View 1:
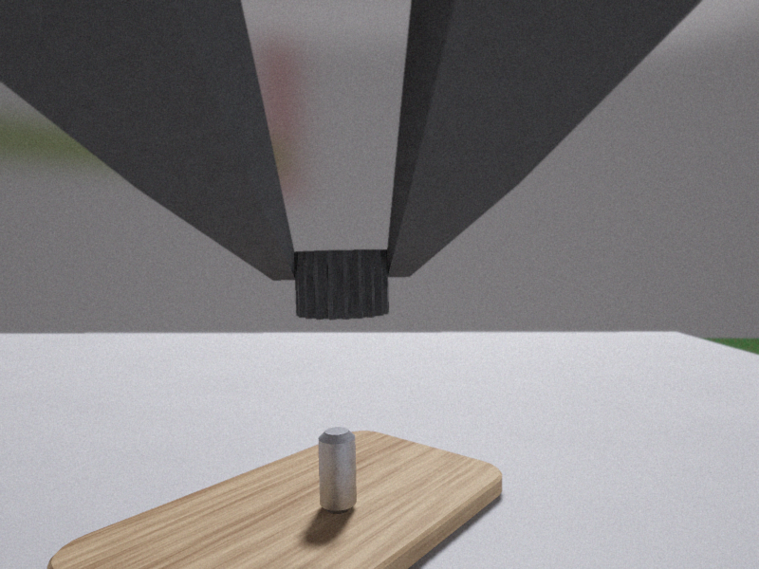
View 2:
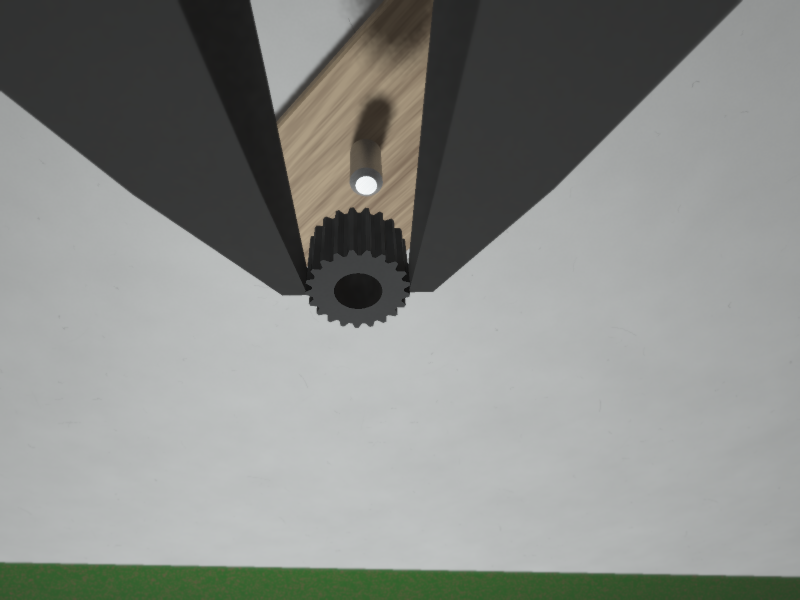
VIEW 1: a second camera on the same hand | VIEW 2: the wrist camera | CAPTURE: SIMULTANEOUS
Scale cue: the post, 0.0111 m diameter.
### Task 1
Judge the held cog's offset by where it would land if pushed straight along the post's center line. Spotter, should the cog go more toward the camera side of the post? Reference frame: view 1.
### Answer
No

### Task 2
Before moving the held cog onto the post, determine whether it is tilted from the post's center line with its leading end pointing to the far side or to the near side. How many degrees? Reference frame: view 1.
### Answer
1.2 degrees to the far side

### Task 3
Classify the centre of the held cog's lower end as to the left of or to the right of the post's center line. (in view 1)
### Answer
right
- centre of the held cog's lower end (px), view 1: (342, 313)
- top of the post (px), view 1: (336, 430)
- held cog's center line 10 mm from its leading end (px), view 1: (341, 279)
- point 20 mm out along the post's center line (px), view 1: (334, 363)
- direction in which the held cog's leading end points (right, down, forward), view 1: [0.02, 1.00, 0.06]
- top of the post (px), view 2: (366, 185)
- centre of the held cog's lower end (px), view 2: (357, 247)
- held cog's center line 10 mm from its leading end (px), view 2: (358, 270)
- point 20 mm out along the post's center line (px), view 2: (367, 221)
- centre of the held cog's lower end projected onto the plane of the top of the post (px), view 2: (357, 180)
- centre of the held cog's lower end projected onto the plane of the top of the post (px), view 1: (345, 432)

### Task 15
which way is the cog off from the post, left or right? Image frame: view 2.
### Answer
left

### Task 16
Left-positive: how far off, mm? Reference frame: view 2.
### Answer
2.8 mm
